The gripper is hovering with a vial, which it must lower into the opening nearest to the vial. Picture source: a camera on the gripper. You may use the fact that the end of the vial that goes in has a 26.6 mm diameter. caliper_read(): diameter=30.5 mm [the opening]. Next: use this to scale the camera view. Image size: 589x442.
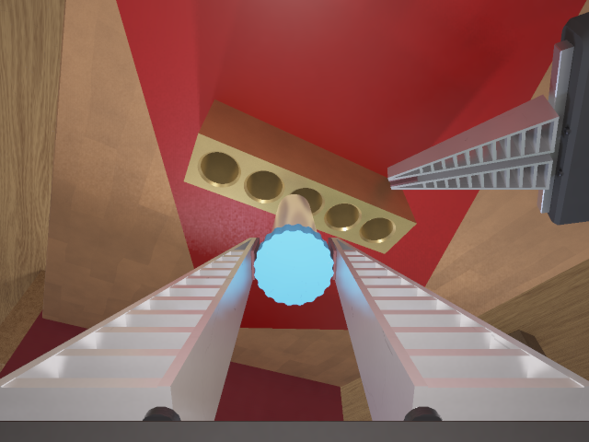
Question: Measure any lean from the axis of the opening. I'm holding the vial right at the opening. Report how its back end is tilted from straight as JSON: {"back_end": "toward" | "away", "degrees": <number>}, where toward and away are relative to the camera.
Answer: {"back_end": "toward", "degrees": 30}
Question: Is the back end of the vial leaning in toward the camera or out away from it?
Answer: toward
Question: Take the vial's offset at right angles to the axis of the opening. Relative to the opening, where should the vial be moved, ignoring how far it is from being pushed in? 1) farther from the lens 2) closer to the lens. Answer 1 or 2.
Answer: 1
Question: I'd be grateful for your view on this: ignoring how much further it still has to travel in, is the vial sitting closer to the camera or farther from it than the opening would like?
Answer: closer
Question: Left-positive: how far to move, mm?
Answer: -9.6 mm
